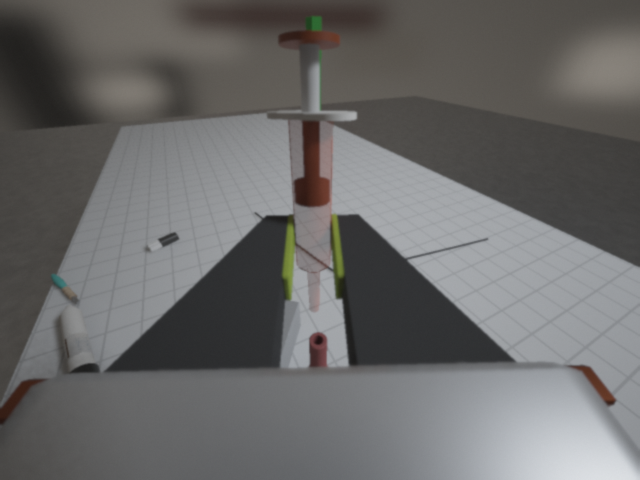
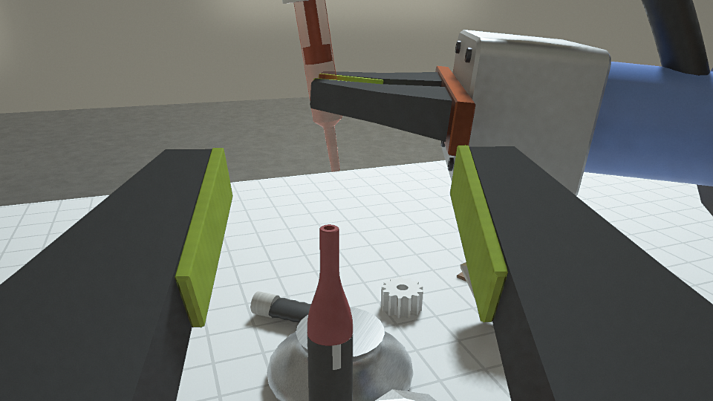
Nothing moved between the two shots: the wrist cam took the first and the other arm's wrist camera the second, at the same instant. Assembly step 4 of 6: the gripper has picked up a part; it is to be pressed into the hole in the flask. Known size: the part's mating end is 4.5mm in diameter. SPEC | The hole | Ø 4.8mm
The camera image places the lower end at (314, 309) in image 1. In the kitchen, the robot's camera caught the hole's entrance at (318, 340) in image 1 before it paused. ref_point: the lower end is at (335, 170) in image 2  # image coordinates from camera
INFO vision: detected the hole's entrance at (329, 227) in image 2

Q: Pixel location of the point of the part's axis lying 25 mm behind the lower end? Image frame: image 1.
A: (313, 253)
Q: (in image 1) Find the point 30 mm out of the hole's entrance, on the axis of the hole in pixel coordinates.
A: (318, 295)
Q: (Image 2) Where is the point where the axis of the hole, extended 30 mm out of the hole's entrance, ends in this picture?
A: (328, 160)
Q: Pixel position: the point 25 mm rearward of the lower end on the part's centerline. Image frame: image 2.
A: (326, 110)
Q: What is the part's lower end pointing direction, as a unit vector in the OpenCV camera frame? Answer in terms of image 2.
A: [0.13, 0.93, 0.34]
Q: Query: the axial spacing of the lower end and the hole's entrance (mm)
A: 26
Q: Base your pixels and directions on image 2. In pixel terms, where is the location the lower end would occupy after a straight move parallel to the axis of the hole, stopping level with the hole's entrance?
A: (336, 229)
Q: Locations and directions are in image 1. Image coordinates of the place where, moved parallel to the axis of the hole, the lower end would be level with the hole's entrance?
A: (314, 346)
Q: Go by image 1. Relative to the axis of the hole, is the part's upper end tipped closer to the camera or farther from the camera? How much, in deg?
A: 8 degrees farther
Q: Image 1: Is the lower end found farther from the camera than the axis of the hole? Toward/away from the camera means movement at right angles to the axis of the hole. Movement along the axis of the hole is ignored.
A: No
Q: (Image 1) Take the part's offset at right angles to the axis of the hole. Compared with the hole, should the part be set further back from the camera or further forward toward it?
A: Further back
